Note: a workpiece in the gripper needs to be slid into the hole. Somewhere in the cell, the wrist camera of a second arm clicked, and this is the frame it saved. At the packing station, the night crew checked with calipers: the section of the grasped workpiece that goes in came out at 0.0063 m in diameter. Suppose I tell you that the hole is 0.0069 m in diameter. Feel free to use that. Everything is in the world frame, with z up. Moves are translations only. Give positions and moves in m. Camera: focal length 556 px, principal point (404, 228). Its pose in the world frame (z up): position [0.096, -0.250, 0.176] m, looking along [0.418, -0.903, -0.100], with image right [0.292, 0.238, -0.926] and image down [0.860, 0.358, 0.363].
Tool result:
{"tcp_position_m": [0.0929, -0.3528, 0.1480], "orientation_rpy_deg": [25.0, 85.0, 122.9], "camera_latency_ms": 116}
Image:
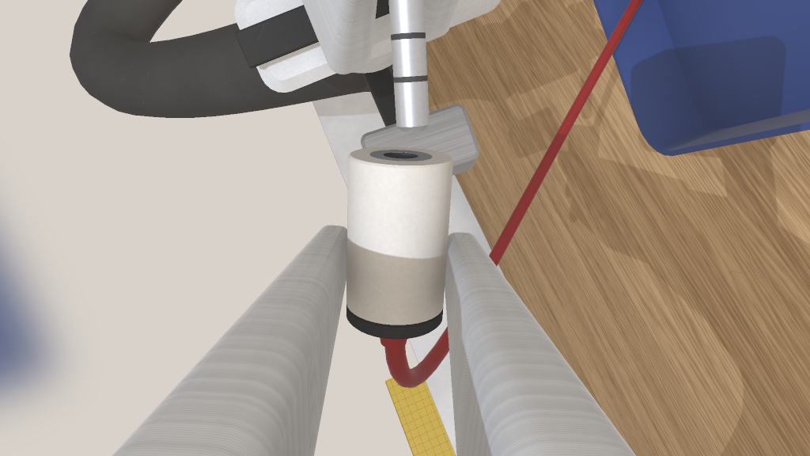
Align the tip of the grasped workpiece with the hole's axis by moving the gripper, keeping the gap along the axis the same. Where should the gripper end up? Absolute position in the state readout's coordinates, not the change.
[0.0920, -0.3522, 0.1502]
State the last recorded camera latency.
116 ms
